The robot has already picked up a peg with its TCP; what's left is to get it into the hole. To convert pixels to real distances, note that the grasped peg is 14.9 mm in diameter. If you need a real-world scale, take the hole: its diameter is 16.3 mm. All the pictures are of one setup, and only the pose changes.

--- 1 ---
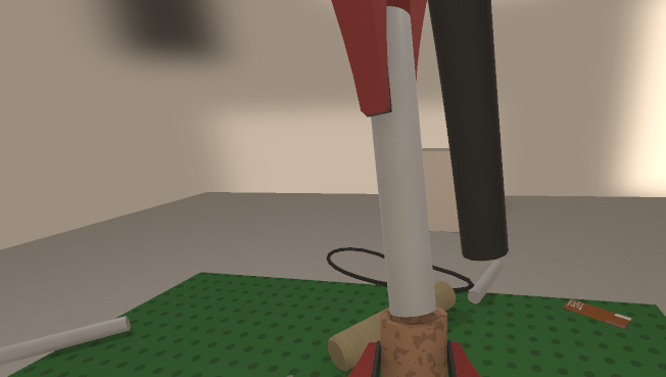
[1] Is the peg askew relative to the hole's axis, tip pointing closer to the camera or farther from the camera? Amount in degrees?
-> 4 degrees closer

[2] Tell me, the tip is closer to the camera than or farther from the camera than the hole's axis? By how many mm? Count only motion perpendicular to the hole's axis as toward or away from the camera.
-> 3 mm closer

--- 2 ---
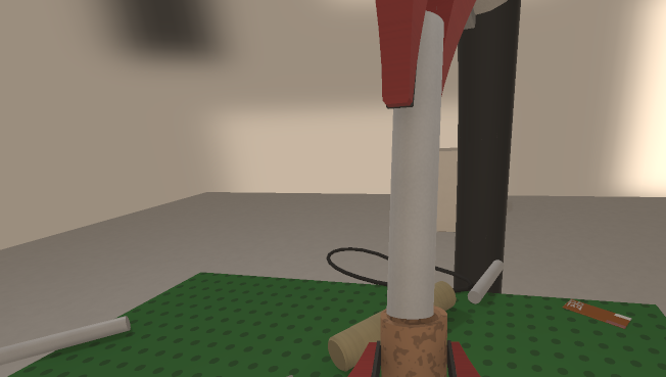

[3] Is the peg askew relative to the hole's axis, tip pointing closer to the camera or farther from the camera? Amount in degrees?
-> 6 degrees closer

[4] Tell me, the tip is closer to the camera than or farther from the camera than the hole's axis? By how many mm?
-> 5 mm closer

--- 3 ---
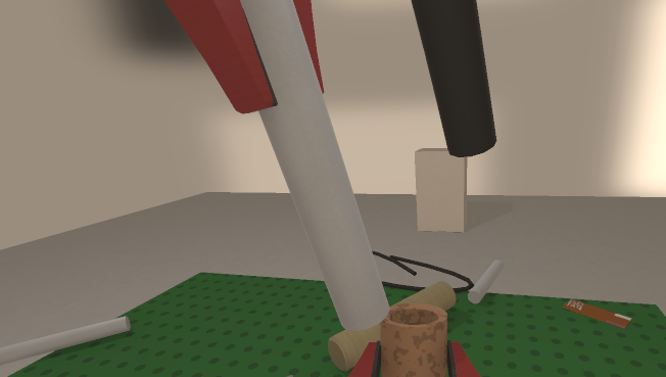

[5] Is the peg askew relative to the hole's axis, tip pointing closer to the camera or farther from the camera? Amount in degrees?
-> 14 degrees farther

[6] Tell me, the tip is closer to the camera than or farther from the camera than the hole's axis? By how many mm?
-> 11 mm closer

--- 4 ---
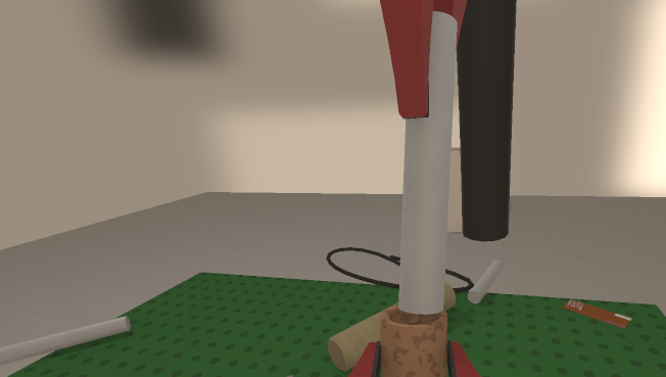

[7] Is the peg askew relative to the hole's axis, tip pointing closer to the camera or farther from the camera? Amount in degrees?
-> 3 degrees closer

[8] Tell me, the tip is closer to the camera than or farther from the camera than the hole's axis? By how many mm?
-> 0 mm

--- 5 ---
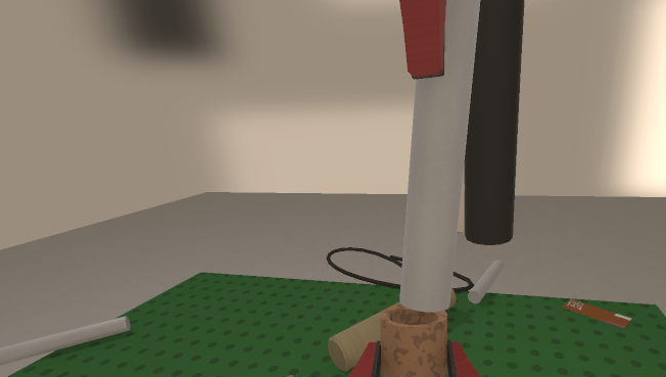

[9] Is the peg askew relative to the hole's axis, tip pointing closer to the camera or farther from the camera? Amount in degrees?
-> 2 degrees farther

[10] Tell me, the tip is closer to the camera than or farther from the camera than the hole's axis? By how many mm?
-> 12 mm closer

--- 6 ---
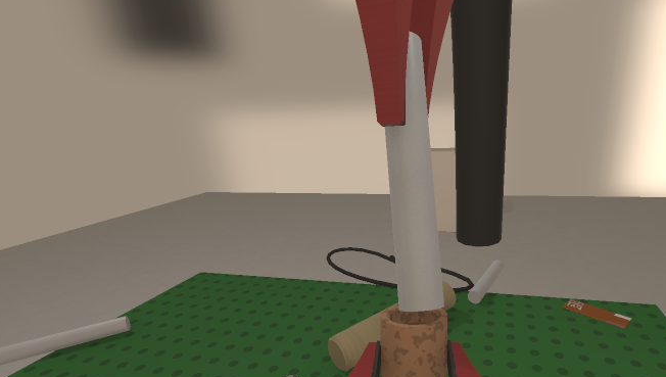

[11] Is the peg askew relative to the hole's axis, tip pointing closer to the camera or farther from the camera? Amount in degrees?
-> 11 degrees closer

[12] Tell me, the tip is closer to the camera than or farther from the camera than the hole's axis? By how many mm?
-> 1 mm closer

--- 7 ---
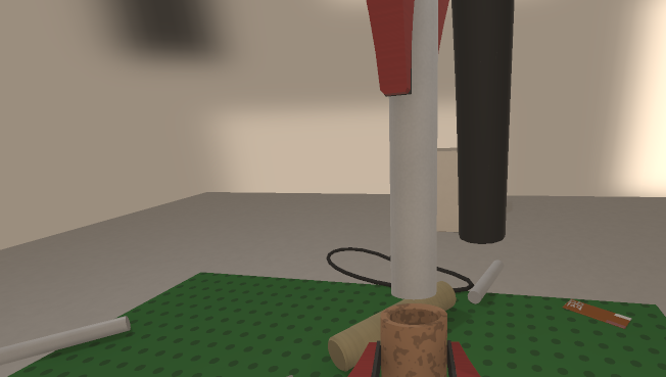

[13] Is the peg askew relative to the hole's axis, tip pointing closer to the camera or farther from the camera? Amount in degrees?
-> 0 degrees

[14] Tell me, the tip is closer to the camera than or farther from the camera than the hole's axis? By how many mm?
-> 0 mm

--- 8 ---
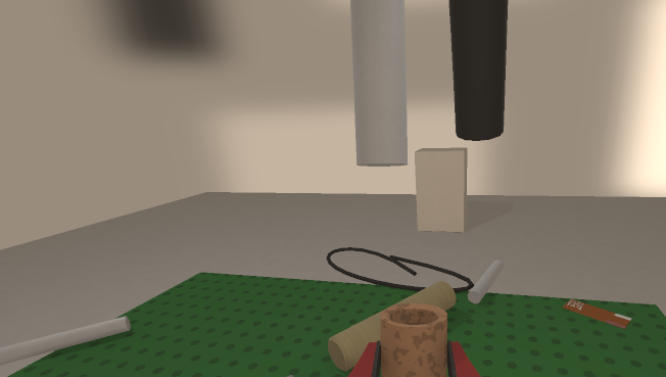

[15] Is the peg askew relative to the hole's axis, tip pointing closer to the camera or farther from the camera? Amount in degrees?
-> 0 degrees

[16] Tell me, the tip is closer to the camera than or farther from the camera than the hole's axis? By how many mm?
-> 7 mm closer
